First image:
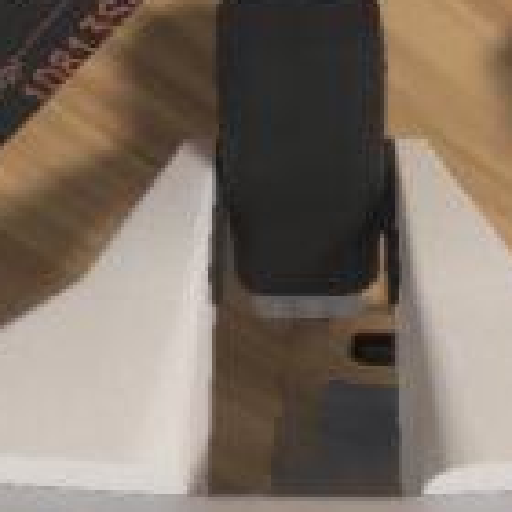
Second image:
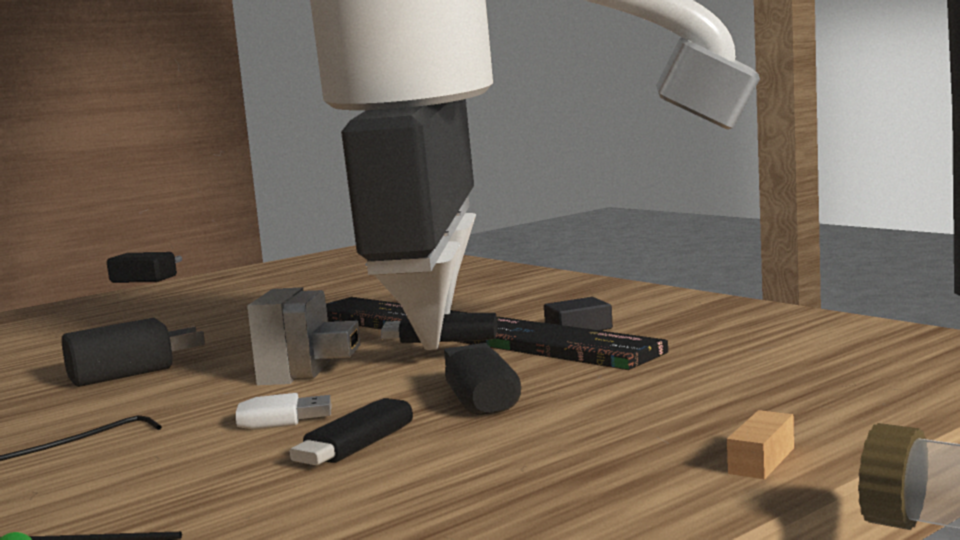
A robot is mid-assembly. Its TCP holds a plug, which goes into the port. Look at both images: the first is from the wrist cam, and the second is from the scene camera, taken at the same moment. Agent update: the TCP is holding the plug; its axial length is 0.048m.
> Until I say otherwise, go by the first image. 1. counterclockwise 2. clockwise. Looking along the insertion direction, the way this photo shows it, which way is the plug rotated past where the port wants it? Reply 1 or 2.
1
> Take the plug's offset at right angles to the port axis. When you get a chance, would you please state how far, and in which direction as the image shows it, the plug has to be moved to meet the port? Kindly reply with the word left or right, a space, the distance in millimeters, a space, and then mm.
right 11.3 mm
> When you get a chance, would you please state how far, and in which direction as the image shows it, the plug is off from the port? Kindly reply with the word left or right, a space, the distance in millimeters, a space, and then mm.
left 11.3 mm
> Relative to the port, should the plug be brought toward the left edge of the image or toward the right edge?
It should be brought toward the right edge.
